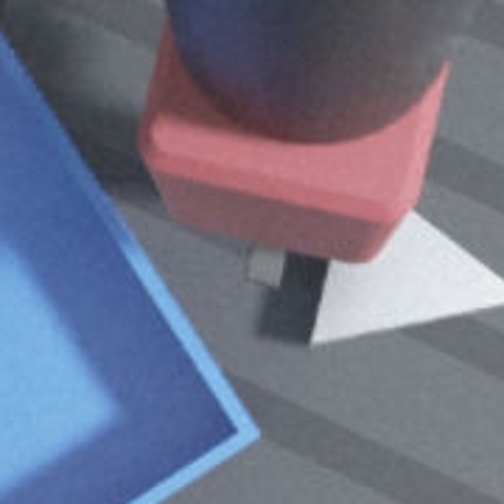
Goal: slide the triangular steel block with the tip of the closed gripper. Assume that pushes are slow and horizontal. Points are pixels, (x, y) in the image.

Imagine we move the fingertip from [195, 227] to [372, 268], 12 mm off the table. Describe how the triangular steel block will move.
It slides along with almost no turn.
